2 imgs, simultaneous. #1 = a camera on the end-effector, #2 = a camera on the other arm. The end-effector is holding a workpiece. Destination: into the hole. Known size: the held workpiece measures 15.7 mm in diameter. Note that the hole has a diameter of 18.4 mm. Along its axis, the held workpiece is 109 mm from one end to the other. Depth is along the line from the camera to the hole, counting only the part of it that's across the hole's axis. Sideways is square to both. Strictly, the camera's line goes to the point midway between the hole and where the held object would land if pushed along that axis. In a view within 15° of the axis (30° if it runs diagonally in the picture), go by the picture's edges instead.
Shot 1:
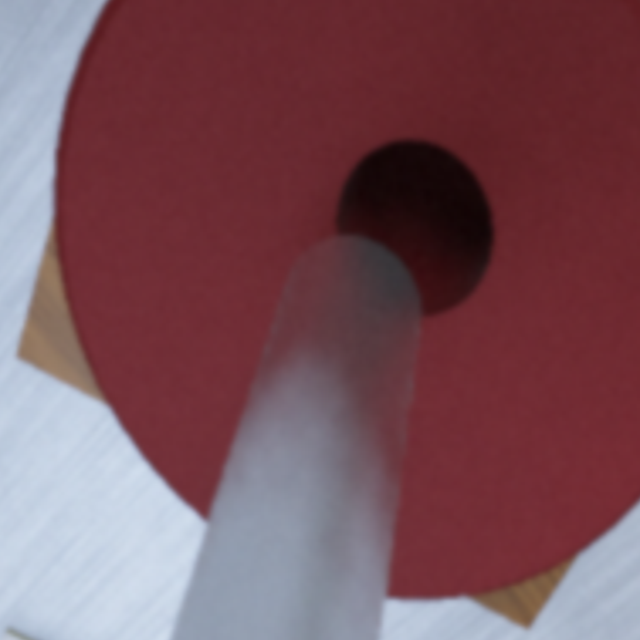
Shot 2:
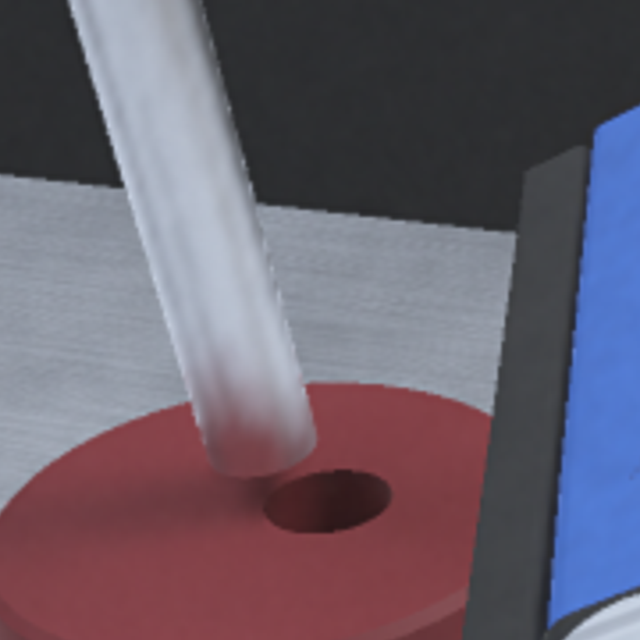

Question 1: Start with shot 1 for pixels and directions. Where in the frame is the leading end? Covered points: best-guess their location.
(352, 310)
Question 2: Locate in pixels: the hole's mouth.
(415, 232)
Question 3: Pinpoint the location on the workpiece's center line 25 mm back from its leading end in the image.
(330, 410)
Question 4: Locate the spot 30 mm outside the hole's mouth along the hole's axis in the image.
(386, 314)
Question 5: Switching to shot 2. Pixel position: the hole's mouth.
(328, 501)
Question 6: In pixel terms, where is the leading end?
(263, 446)
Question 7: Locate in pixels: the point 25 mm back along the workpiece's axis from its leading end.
(219, 293)
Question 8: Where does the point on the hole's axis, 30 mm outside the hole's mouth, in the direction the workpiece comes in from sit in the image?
(295, 311)
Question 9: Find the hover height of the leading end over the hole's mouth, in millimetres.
7.6
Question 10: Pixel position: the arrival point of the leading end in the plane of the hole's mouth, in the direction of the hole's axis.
(271, 492)
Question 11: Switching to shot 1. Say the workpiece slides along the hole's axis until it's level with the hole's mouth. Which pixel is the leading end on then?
(361, 289)
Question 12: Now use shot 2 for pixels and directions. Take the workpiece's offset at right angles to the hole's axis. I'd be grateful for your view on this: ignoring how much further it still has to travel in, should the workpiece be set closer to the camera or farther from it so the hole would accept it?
closer
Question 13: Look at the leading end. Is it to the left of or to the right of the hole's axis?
Left
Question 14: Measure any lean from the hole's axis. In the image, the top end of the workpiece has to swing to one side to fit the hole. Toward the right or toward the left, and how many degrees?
Toward the right, 4°
